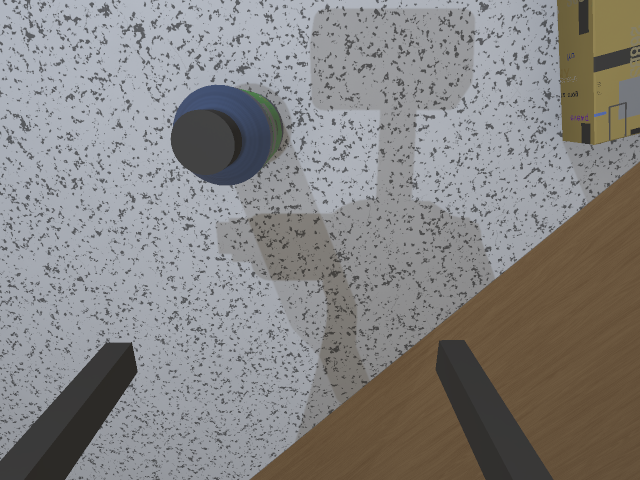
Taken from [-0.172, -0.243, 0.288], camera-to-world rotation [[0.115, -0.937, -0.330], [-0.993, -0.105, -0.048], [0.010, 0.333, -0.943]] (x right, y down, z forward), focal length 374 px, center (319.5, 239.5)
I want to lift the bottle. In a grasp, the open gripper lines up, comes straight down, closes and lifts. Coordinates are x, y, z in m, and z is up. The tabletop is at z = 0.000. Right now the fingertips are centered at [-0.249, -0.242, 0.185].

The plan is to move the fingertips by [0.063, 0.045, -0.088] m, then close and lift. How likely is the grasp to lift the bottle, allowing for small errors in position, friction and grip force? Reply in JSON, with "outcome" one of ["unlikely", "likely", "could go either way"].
{"outcome": "likely"}
